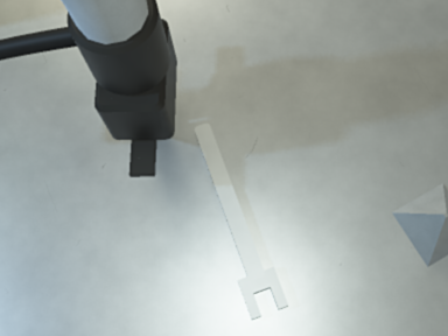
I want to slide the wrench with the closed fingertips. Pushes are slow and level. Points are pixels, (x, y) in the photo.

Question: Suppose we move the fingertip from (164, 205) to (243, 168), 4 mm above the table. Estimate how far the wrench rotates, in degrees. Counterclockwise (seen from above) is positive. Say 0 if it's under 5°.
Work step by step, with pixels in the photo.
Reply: In the photo, it goes mostly right.
The center of mass is at (237, 223).
The push's line passes above the center of mass.
Pushing right, above the center of mass, turns it clockwise.
Answer: -21
